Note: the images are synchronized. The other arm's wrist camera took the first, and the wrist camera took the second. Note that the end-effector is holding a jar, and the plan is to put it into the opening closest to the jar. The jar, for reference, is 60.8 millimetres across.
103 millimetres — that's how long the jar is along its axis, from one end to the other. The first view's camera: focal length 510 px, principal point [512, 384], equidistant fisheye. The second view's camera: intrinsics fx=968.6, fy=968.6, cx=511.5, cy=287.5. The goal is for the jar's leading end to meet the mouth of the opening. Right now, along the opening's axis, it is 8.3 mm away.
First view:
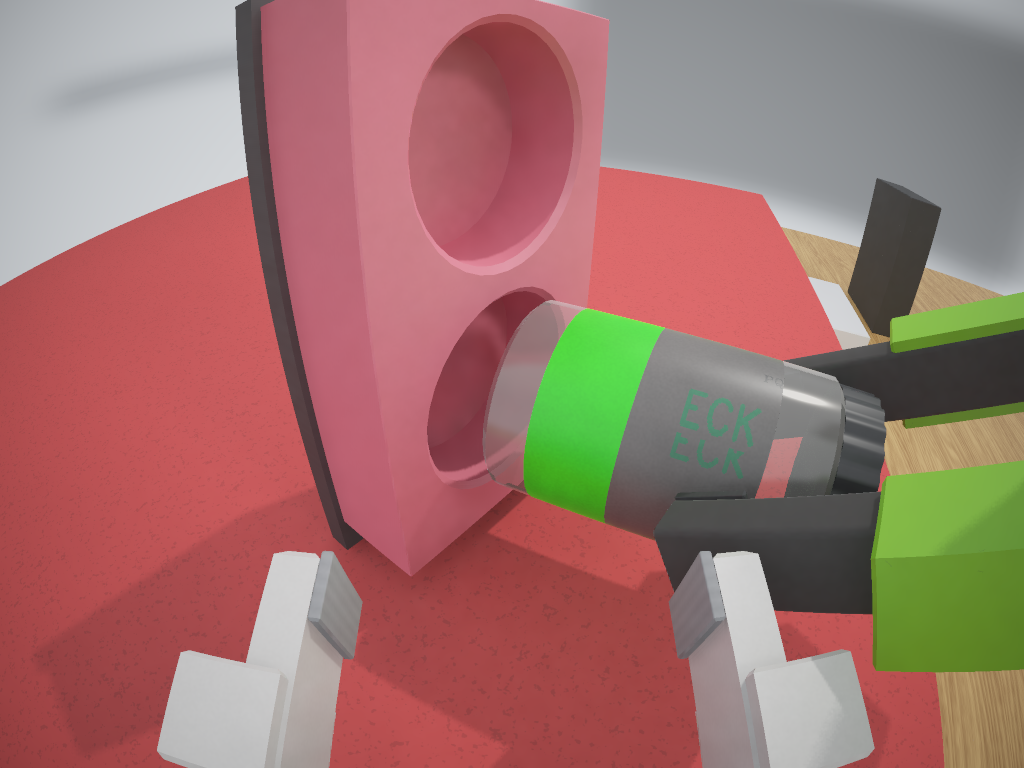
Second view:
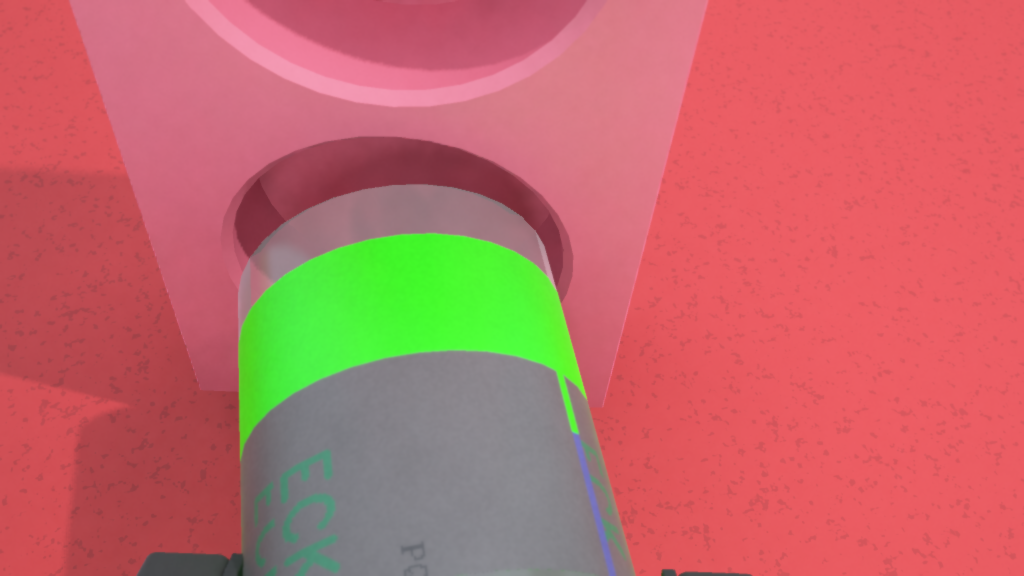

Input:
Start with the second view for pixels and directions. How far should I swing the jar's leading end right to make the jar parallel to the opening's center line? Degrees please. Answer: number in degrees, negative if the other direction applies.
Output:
11

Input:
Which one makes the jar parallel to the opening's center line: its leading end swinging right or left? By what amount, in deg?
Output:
Right, 11 degrees

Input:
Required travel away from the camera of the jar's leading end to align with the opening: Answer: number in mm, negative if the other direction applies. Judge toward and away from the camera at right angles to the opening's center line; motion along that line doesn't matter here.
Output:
4

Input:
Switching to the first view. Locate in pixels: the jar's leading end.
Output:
[526, 392]

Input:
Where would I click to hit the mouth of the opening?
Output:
[505, 392]

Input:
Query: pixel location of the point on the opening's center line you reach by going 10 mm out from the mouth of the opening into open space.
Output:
[530, 403]

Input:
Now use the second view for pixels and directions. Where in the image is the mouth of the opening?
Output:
[399, 267]

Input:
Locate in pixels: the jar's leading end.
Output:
[397, 287]

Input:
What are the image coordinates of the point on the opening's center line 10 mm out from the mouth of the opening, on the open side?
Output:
[394, 305]

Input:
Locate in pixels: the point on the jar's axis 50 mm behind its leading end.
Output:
[430, 517]

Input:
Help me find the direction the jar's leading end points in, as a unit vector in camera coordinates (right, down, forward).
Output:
[-0.19, -0.77, 0.61]

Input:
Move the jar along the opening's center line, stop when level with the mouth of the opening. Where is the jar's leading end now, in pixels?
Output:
[400, 255]

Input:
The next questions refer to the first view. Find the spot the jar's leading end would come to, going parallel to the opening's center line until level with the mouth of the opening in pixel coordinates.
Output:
[506, 382]
